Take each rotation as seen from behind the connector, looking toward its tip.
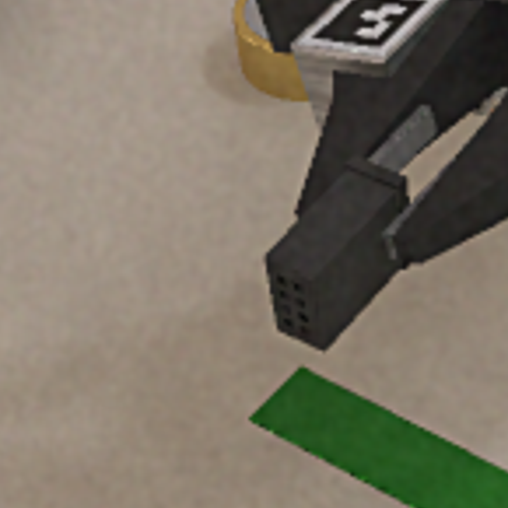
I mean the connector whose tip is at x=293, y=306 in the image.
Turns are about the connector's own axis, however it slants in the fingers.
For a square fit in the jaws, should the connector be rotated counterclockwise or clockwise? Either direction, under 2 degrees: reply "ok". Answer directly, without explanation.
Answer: Clockwise
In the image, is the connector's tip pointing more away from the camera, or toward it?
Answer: Toward
